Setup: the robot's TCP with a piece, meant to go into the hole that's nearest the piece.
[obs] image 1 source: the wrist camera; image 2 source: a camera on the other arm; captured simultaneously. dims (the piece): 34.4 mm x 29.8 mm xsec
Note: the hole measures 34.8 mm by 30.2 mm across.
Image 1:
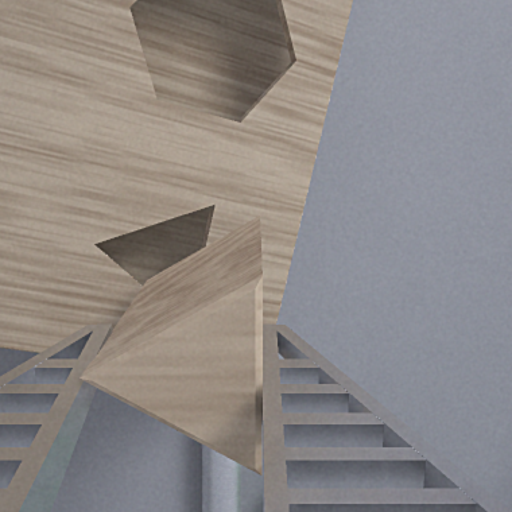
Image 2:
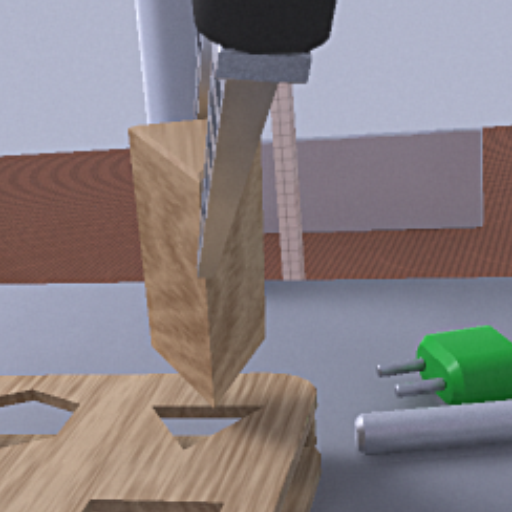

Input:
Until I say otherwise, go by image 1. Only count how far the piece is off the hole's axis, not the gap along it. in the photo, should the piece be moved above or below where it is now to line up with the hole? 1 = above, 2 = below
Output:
1
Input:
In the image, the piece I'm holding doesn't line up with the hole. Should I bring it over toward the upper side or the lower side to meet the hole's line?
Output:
upper
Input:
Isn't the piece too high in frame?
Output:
No
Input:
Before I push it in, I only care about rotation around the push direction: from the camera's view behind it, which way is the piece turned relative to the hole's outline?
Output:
Counterclockwise
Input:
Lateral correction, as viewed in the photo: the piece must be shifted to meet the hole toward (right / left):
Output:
Left
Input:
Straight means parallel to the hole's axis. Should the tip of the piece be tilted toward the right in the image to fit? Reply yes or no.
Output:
no
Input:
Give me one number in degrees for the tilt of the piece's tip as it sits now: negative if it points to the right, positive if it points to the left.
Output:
-19°
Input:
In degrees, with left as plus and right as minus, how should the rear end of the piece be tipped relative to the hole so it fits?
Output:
-19°
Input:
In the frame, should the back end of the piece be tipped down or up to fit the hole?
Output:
up
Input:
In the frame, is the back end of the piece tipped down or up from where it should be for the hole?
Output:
down
